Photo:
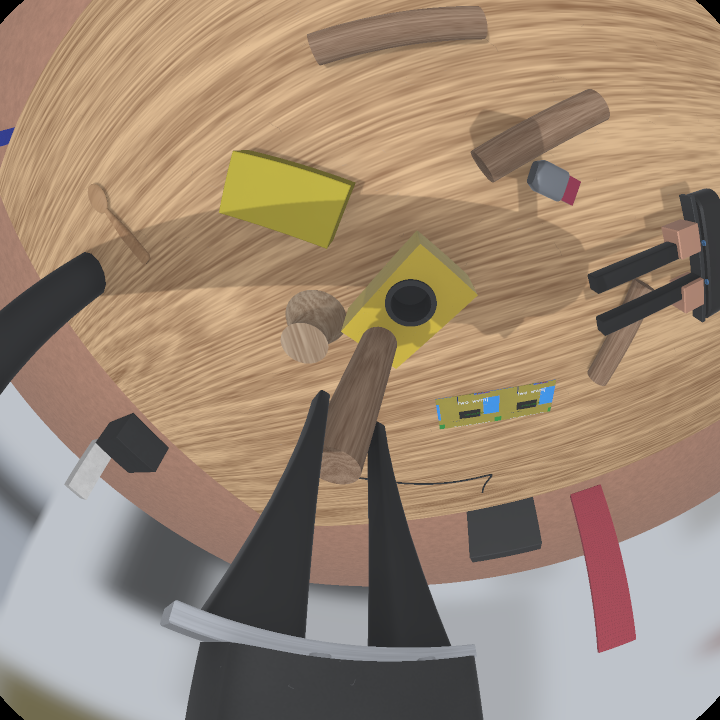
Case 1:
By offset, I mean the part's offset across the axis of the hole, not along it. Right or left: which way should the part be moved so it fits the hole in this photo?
right
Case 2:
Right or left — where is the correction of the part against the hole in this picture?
Right
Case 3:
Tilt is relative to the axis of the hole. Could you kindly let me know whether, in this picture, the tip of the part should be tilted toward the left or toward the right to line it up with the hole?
The tip should be tilted toward the left.
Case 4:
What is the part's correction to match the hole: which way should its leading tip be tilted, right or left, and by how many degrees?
Left, 7 degrees
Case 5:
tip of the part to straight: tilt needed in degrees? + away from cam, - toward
-6°
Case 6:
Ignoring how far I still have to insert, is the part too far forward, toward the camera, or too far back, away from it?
It's too far back.
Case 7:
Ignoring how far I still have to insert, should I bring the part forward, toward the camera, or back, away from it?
I should bring it forward.
